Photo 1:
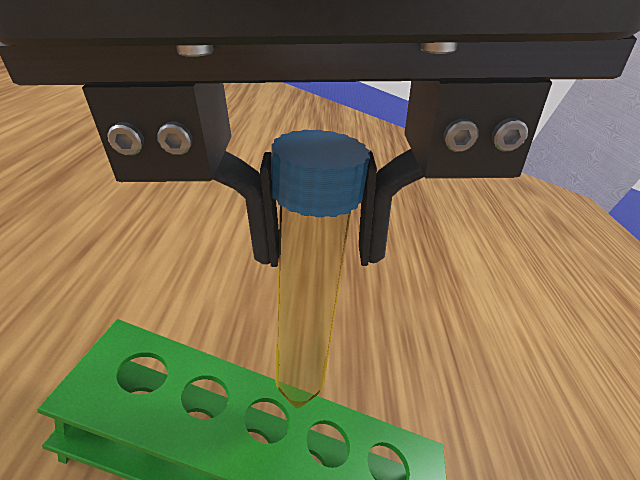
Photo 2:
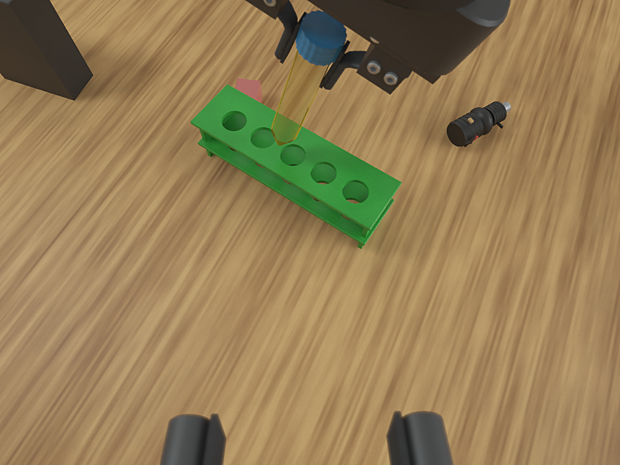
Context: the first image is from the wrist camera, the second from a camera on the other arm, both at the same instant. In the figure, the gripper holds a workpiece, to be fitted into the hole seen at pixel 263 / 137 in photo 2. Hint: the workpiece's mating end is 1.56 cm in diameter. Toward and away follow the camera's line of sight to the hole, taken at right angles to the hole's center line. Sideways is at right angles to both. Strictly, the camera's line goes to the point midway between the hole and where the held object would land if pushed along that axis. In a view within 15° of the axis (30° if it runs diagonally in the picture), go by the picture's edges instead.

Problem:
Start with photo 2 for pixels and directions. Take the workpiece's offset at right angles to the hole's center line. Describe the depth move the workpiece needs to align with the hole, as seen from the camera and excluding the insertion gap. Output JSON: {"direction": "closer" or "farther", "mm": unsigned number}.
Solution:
{"direction": "farther", "mm": 12.6}
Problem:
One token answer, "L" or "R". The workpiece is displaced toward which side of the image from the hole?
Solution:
R
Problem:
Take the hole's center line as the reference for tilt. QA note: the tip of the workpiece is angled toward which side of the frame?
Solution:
Left
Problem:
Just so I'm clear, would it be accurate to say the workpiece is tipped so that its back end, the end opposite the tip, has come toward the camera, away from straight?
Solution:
Yes
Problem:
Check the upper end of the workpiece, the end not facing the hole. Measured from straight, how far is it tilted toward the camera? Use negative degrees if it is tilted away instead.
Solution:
7°
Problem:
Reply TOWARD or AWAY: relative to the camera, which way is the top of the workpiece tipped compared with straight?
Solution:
TOWARD
